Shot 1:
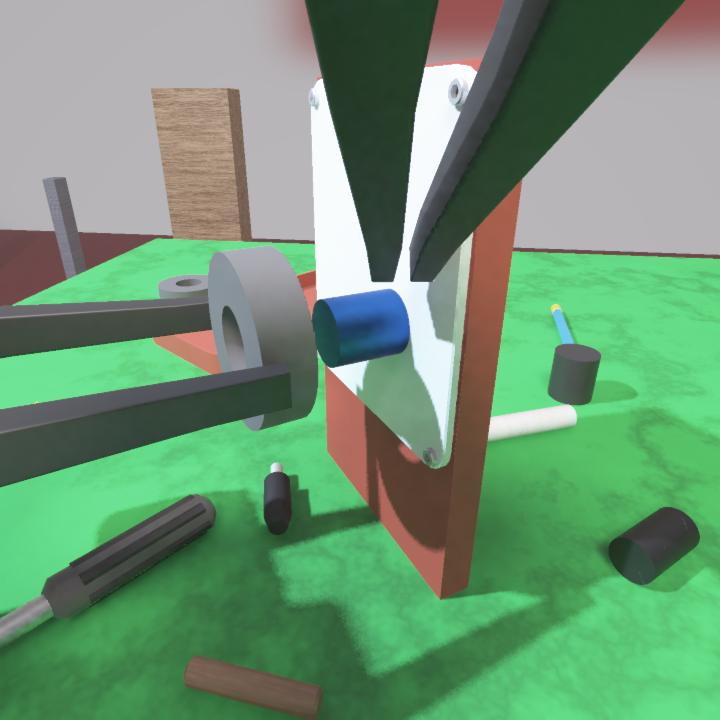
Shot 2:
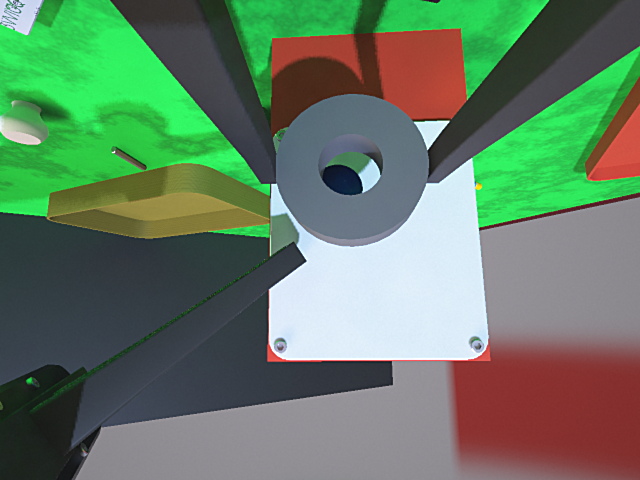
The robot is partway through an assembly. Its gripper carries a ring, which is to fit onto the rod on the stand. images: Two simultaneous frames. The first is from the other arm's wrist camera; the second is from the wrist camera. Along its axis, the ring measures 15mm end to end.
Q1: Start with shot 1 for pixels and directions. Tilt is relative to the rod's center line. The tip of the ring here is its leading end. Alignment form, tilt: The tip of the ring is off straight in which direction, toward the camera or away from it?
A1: The tip is off straight by 1.9° away from the camera.
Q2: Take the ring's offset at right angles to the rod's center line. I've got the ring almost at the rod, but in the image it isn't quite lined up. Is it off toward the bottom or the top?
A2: top
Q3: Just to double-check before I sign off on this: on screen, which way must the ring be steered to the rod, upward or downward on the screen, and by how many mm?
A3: Downward, 2.4 mm
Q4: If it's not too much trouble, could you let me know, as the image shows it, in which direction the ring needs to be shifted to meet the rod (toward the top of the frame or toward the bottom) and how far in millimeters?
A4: Toward the bottom of the frame, 2.4 mm
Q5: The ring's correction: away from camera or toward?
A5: Toward the camera.
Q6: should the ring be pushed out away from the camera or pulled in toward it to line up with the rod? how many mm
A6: pulled in toward the camera, 4.9 mm
